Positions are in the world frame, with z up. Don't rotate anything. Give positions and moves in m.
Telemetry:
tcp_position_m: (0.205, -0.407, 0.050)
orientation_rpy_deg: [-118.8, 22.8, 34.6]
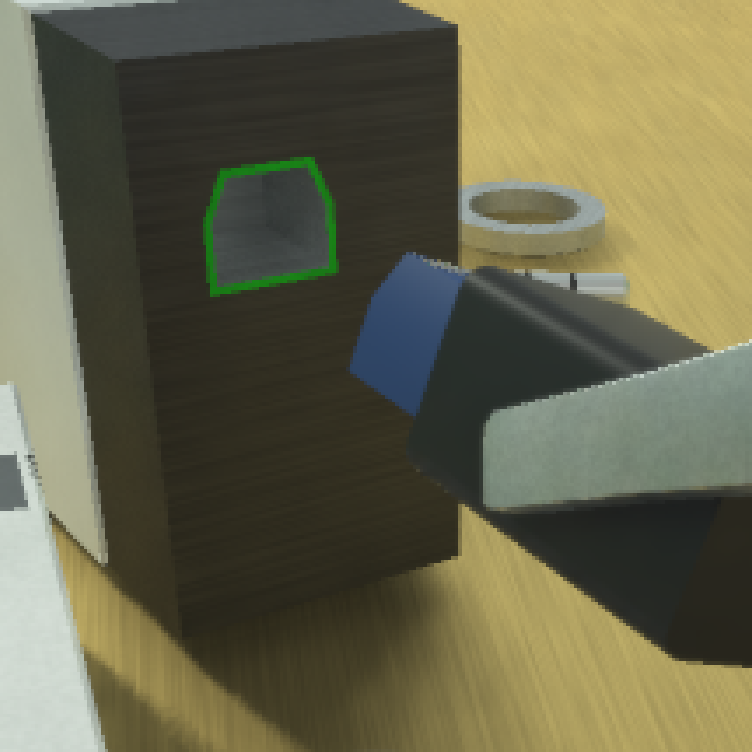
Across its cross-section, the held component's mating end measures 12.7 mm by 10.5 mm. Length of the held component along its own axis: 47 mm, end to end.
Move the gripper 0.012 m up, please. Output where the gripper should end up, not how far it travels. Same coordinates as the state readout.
(0.205, -0.407, 0.062)
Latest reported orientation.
[-118.8, 22.8, 34.6]
